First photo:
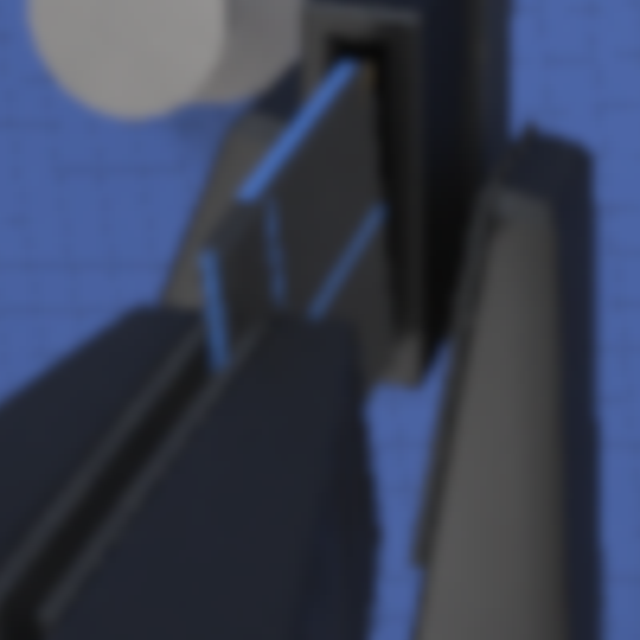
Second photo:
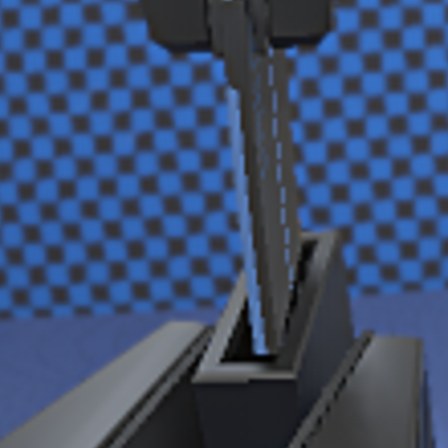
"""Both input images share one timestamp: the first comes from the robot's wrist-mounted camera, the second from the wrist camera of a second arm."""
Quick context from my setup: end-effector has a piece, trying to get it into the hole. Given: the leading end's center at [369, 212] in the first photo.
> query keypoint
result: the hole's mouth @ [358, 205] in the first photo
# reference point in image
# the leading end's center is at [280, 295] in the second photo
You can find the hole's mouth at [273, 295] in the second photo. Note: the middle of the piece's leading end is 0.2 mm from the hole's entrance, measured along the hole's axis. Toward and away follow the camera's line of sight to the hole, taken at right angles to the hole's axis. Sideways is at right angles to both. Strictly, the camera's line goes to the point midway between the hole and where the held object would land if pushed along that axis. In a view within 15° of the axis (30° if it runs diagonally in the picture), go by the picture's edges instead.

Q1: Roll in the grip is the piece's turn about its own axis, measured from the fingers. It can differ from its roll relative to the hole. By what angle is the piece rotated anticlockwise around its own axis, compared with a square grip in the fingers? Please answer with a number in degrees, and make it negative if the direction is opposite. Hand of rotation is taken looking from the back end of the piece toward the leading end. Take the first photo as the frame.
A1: -1

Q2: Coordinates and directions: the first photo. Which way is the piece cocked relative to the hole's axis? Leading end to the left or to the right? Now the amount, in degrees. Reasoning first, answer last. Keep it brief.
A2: Leading end at [369, 212]
10 mm back along its center line: [332, 270]
If it were straight, that would be at [328, 270]
The difference has a component of 3.1 px to the right
At about 14.2 px/mm, that's 3.1 / 14.2 = 0.2 mm
Its back end leans asin(0.2 / 10) = 1° that way, so its leading end points to the left
Final answer: left, 1°

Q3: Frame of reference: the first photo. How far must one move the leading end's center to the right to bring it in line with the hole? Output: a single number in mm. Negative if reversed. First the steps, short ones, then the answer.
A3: Leading end at [369, 212], hole at [358, 205]
Gap along the axis ≈ 0.2 mm
Pushed straight in, it lands at [369, 211]
Its miss has a component of 12.7 px to the right
Scale that way ≈ 13.38 px/mm
Offset = 12.7 / 13.38 = 0.9 mm
Final answer: -0.9
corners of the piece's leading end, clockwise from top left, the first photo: [343, 61], [371, 63], [394, 354], [368, 352]
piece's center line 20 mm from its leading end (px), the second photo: [261, 96]
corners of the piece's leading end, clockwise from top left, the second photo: [283, 244], [302, 244], [279, 355], [255, 355]
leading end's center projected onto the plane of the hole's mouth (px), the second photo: [281, 297]

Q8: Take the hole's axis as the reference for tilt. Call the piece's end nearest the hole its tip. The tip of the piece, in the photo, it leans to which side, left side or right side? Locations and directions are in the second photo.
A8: left
